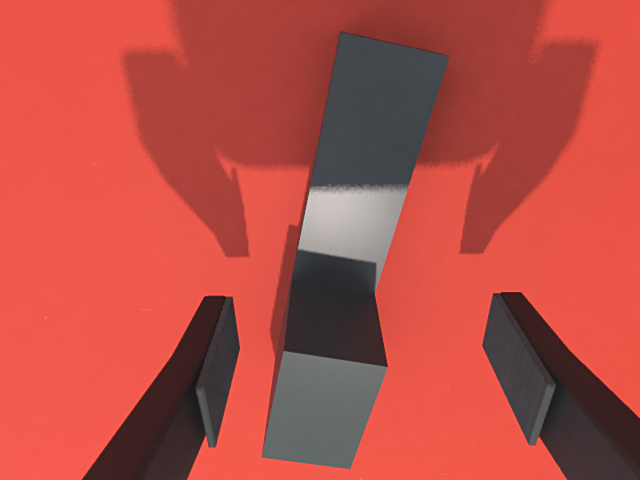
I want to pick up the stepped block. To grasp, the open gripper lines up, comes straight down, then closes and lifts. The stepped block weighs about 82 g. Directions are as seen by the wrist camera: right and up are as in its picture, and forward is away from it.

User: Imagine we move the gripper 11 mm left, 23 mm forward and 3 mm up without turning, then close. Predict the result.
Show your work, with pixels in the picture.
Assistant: Open fingertips: (218, 303) and (430, 300)
Their height above the table: 14 mm
Way in: clear.
The fingers overlap it by 32 mm from their tips.
Width at the pads: 32 mm
Once gripped, the pads press on it about 5° from head-on.
Weight: about 82 g
Center of mass: (330, 315), 3 mm horizontally from the middle of where it's gripped
The pads can hold that.
Answer: It's held firmly, and lifts cleanly.
